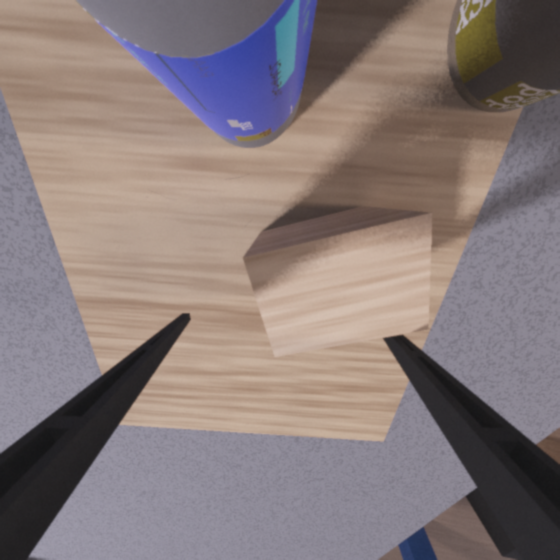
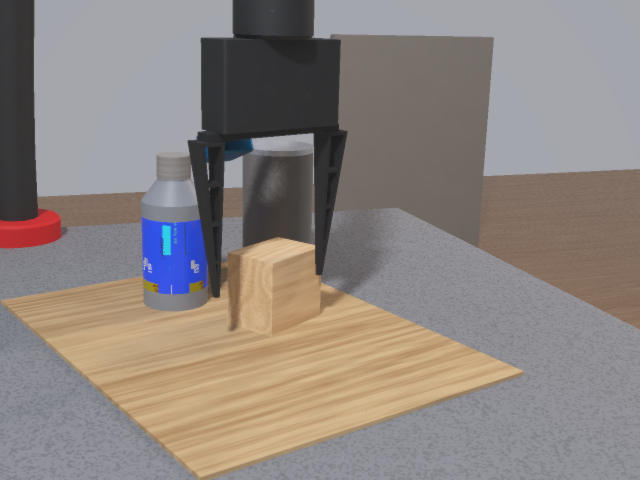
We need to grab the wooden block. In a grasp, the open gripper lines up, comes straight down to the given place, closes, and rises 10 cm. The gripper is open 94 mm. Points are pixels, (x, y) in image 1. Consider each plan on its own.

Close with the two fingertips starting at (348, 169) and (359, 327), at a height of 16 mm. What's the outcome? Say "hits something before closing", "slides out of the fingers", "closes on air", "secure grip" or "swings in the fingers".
secure grip

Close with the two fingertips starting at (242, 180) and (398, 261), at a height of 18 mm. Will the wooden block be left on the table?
Yes.

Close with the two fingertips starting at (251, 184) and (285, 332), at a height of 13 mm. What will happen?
It's held firmly, and lifts cleanly.
